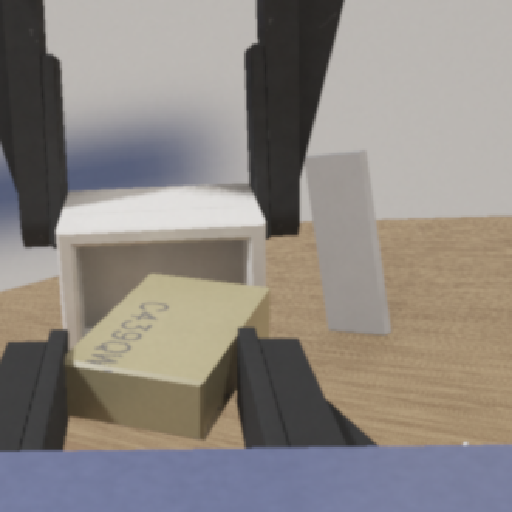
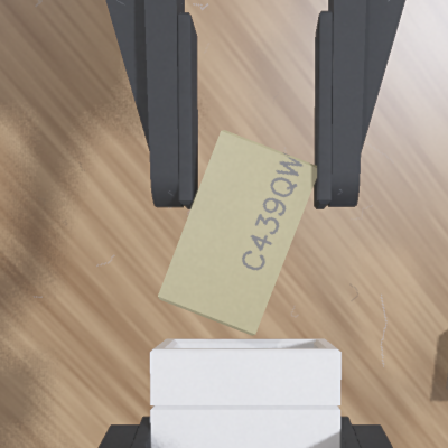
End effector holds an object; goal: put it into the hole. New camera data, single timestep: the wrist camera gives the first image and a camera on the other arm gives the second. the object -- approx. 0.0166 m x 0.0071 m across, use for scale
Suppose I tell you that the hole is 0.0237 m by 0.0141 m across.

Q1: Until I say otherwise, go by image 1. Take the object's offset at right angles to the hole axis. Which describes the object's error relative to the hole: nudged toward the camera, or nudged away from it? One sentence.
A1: It's nudged away from the camera.

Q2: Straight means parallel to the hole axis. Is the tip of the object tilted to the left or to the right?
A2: The tip is tilted to the right.

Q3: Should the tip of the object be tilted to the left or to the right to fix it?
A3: The tip should be tilted to the left.

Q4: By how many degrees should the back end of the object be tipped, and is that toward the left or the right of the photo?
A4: 21°, toward the right.

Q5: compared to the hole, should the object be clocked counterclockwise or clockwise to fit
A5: counterclockwise

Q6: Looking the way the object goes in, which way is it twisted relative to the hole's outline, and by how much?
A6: Clockwise, 2°

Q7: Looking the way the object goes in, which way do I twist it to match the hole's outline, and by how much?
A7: Counterclockwise, 2°

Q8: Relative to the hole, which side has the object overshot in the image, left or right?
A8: Right

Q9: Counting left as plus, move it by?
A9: 6.2 mm

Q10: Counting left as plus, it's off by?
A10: -6.2 mm
